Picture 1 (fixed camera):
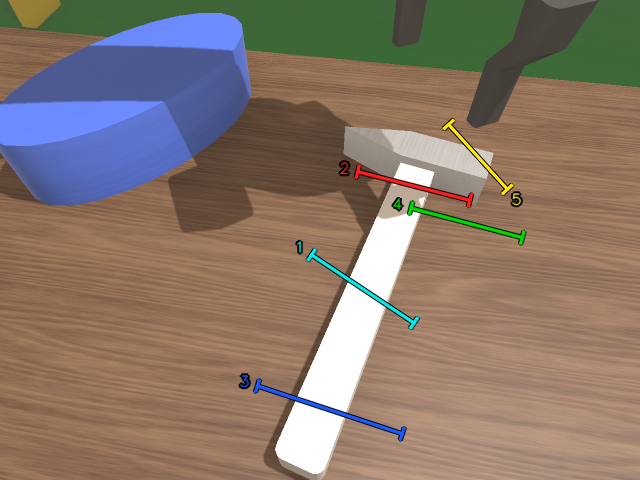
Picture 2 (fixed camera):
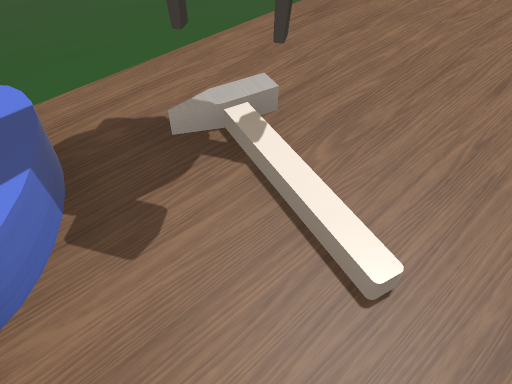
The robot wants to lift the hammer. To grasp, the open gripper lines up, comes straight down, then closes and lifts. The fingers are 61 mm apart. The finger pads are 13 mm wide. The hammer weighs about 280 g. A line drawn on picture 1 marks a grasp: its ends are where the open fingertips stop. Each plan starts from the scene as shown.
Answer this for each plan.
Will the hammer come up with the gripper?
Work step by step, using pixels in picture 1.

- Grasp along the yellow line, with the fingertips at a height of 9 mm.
Open fingertips: (448, 124) and (507, 189)
Way in: clear.
The fingers overlap it by 13 mm from their tips.
They only catch its edge, so the first finger pushes it aside.
Answer: No

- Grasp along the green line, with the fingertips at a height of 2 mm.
Open fingertips: (411, 208) and (522, 237)
Way in: a finger hits the hammer at (411, 199).
Answer: No
